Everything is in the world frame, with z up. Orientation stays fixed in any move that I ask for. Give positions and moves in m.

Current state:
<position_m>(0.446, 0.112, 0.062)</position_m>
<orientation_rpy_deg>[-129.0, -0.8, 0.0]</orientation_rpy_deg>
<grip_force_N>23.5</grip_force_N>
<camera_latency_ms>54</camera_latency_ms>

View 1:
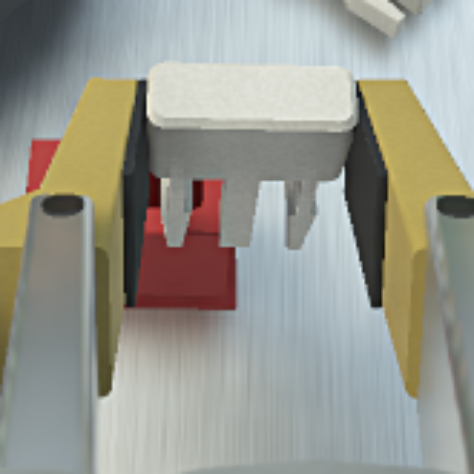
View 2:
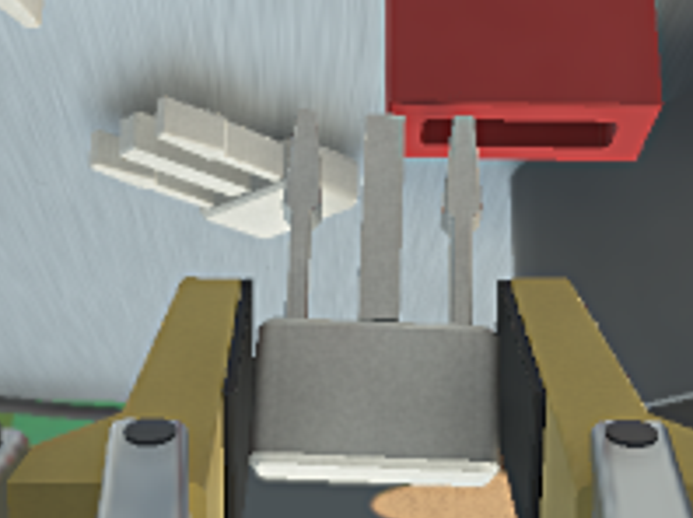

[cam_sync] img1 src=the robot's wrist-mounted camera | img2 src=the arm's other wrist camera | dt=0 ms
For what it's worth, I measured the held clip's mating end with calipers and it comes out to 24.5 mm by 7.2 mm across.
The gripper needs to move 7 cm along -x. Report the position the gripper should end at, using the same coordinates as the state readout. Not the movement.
(0.376, 0.112, 0.062)
